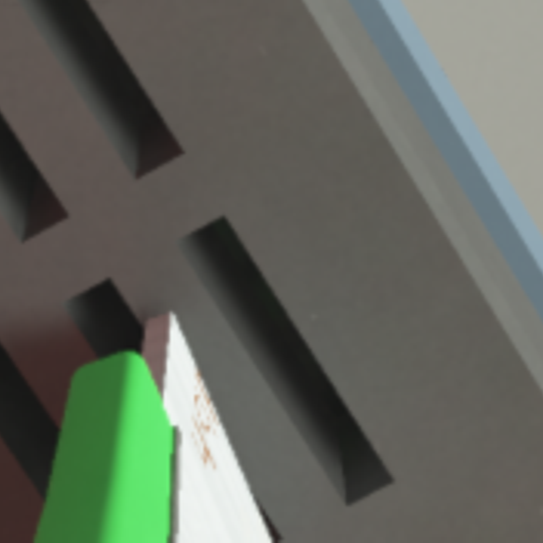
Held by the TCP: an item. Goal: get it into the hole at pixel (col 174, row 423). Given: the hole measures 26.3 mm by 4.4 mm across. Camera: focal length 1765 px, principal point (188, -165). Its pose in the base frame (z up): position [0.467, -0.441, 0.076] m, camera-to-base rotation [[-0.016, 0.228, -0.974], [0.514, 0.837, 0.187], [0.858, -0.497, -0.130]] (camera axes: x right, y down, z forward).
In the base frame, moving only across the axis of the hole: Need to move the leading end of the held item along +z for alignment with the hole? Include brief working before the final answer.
Move right ≈ -3.4 mm, along [0.00, 0.53, 0.85]
Move to the far side ≈ -1.8 mm, along [0.00, 0.85, -0.53]
z: -3.4 × 0.85 + -1.8 × -0.53 = -1.9 mm
Answer: No

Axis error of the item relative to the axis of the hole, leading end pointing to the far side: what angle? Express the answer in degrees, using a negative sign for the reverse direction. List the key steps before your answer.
If it were straight, the item would be seen about 32° from end-on
It's seen about 32° from end-on
Its tail end leans 32 - 32 = 0°
Answer: 0

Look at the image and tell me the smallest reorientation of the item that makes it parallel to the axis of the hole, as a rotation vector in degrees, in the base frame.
[0, -1, 1]

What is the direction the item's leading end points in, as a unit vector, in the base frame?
[-1.00, 0.02, 0.02]

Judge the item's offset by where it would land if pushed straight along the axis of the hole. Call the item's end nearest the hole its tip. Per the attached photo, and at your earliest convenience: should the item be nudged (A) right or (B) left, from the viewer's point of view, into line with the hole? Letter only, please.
B

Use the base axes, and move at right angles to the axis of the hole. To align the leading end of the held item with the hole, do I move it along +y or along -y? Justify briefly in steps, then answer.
Move right ≈ -3.4 mm, along [0.00, 0.53, 0.85]
Move to the far side ≈ -1.8 mm, along [0.00, 0.85, -0.53]
y: -3.4 × 0.53 + -1.8 × 0.85 = -3.3 mm
Answer: -y

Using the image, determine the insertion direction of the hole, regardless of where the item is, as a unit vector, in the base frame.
[-1.00, 0.00, 0.00]

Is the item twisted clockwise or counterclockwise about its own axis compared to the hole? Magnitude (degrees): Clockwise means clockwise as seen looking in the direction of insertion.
9 degrees clockwise

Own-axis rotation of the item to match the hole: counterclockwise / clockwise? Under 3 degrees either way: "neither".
Counterclockwise

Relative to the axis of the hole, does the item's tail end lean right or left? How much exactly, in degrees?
1 degree left

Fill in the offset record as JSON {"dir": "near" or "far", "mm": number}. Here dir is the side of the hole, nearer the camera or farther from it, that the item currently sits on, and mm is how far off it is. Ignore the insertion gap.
{"dir": "far", "mm": 1.8}

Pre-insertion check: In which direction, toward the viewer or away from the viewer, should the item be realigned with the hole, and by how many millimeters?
Toward the viewer, 1.8 mm

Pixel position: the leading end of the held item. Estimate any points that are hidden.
(216, 447)

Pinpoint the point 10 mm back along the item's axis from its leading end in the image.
(213, 524)

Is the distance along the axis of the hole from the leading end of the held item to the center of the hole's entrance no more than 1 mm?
Yes

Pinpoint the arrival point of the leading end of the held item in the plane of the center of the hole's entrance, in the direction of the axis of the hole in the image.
(216, 444)

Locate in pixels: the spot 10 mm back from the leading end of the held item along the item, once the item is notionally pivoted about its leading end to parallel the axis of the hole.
(216, 525)
